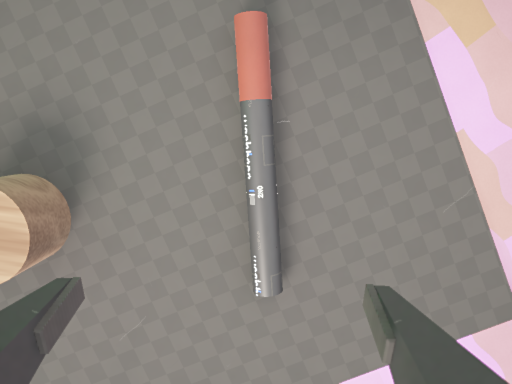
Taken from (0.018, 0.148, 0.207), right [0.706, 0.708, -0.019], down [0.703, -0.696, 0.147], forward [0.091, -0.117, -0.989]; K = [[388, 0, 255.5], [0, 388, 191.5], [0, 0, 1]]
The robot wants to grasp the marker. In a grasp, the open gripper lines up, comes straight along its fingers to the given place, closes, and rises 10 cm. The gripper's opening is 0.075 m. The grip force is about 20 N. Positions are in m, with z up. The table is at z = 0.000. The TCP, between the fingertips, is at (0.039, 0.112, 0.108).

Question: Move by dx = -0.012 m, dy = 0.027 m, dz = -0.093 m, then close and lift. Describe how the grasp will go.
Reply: It slips out as the fingers close.

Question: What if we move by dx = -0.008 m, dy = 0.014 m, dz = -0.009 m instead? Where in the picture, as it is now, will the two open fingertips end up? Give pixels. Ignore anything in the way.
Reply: (111, 223) and (374, 228)

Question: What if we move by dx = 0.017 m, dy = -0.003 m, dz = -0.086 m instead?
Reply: (185, 246) and (338, 249)

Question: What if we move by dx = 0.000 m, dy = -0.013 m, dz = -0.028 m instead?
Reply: (95, 281) and (314, 286)

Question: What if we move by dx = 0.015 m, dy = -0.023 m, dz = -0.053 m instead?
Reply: (132, 300) and (313, 305)
